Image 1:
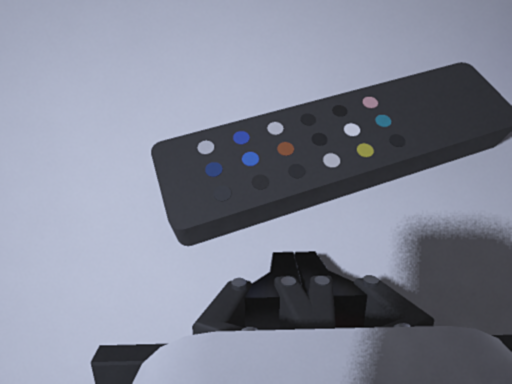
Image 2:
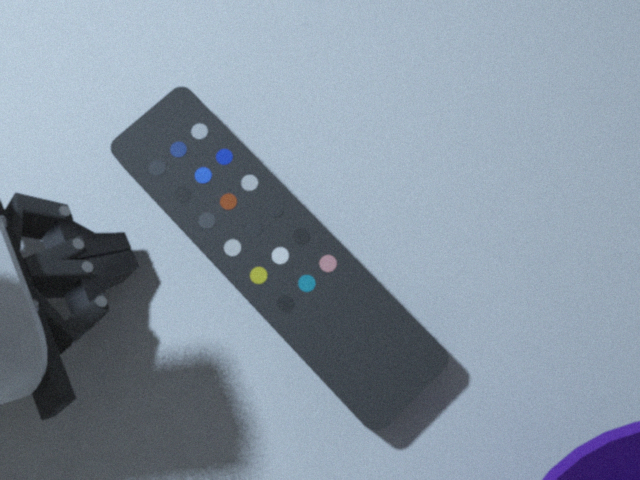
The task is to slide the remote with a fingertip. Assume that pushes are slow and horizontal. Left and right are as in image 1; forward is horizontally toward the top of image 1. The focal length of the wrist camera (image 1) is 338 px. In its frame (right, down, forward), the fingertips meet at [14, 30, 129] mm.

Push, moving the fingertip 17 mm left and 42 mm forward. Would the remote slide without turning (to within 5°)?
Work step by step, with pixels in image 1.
The push goes from [293, 271] to [249, 178].
In image 1, it goes mostly up.
The center of mass is at [339, 144].
The push's line passes left of the center of mass.
Pushing up, left of the center of mass, turns it clockwise.
Answer: No.

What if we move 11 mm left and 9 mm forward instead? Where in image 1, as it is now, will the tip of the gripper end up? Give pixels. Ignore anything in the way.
[263, 249]
